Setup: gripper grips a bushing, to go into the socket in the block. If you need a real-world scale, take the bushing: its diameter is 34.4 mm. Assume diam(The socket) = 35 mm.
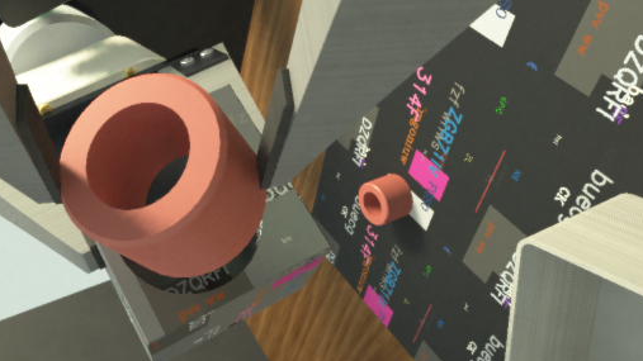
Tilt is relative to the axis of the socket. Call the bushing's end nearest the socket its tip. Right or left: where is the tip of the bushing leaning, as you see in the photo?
right

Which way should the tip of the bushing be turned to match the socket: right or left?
Left

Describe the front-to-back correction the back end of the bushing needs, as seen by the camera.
Leaning away from the camera

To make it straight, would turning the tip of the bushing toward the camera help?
Yes

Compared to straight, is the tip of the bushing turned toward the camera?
No
